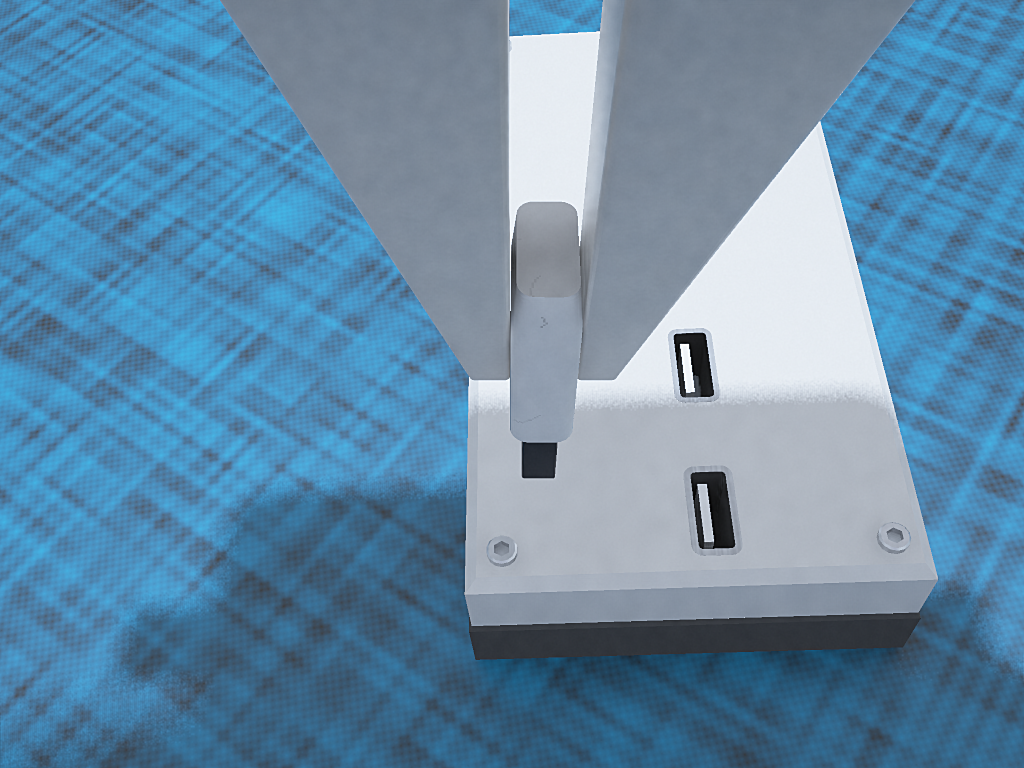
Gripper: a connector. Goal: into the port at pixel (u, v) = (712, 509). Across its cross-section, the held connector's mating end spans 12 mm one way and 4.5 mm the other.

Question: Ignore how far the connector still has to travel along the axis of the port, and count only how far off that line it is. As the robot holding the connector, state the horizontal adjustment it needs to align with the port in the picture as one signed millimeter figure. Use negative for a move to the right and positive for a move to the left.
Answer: -25.1 mm
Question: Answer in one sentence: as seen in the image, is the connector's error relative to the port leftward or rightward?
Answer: Its error is leftward.
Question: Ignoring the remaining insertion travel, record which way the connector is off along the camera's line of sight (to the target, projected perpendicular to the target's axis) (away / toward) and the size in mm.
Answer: Away, 0.9 mm
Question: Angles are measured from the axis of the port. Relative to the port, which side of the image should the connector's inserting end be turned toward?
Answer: Right
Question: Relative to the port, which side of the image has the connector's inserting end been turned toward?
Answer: Left
